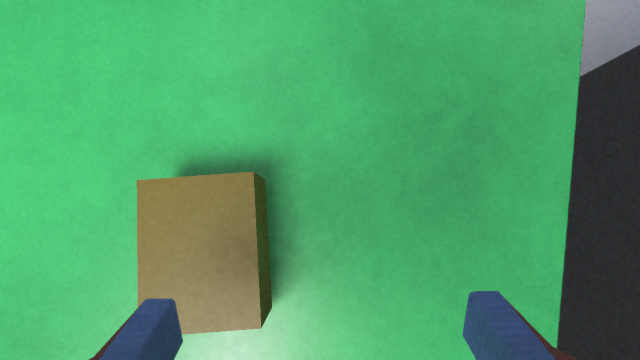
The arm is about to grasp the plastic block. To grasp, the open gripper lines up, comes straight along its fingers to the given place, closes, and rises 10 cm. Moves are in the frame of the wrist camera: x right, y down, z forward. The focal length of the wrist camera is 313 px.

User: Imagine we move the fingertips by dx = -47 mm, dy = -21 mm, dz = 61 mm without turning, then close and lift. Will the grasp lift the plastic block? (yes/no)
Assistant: yes

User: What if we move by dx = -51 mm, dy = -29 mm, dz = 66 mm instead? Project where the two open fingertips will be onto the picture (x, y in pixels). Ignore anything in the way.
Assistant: (138, 209) and (309, 205)

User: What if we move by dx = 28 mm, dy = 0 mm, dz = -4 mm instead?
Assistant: (265, 325) and (560, 319)

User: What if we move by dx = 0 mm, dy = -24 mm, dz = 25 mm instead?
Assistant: (208, 231) and (435, 226)

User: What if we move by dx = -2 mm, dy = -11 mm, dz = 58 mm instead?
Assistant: (227, 247) and (406, 243)

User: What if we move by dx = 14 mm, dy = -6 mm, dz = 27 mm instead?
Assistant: (245, 274) and (469, 269)

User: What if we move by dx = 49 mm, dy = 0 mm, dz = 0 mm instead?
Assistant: (333, 320) and (618, 314)

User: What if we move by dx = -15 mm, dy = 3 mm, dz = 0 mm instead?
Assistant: (132, 331) and (417, 325)
